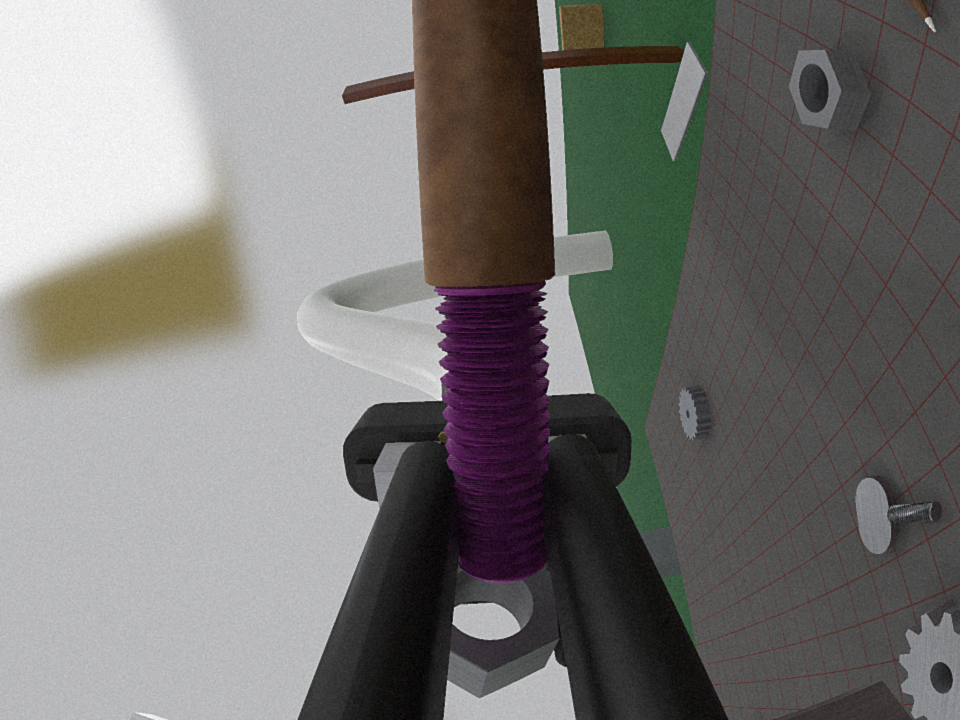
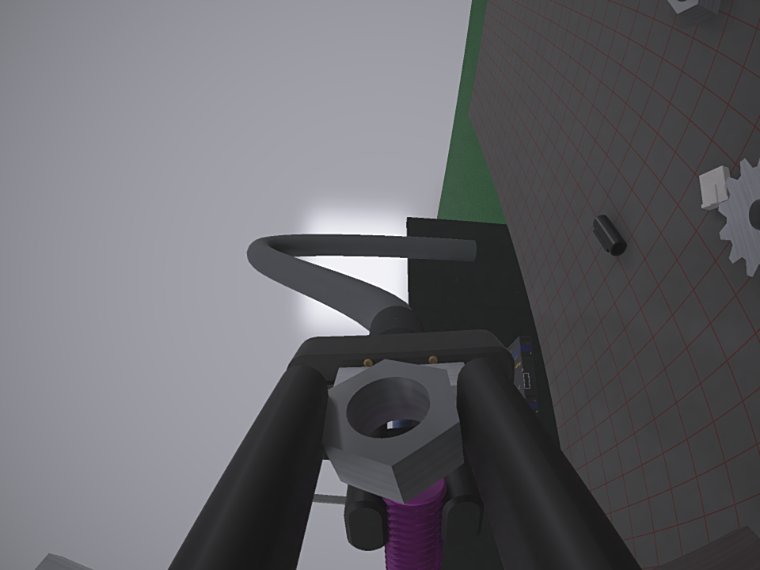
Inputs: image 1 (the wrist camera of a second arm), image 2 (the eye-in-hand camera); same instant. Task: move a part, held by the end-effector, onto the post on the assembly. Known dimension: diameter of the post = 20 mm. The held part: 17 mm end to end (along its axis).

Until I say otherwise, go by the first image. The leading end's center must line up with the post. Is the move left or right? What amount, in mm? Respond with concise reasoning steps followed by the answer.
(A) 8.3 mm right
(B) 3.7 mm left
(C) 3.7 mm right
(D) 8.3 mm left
Leading end at (488, 600), post at (503, 556)
Gap along the axis ≈ 15.1 mm
Pushed straight on, it lands at (485, 549)
Its miss has a component of 17.5 px left
Scale that way ≈ 4.73 px/mm
Offset = 17.5 / 4.73 = 3.7 mm
Answer: C
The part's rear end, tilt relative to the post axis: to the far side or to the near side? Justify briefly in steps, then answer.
Leading end at (488, 600)
10 mm back along its center line: (483, 621)
If it were straight, that would be at (490, 630)
The difference has a component of 8.0 px to the far side
At about 2.75 px/mm, that's 8.0 / 2.75 = 2.9 mm
Its rear end leans asin(2.9 / 10) = 17° that way, so its leading end points to the near side
Answer: Far side
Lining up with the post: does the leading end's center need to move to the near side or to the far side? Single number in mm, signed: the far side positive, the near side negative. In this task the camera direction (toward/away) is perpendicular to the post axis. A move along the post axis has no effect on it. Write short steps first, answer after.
Leading end at (488, 600), post at (503, 556)
Gap along the axis ≈ 15.1 mm
Pushed straight on, it lands at (485, 549)
Its miss has a component of 7.6 px to the far side
Scale that way ≈ 2.7 px/mm
Offset = 7.6 / 2.7 = 2.8 mm
Answer: -2.8
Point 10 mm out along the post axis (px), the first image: (504, 591)
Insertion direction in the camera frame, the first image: [-0.05, -0.97, -0.22]
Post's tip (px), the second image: (413, 481)
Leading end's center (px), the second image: (399, 447)
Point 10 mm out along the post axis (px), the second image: (413, 455)
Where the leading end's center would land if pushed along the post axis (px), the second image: (400, 488)
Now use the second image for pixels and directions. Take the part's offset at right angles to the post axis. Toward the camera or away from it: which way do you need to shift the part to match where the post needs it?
Away
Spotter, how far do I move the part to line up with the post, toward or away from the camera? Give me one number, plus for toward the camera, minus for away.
-2.8 mm
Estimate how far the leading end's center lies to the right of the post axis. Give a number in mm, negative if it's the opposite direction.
-3.7
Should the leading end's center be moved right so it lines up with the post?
Yes
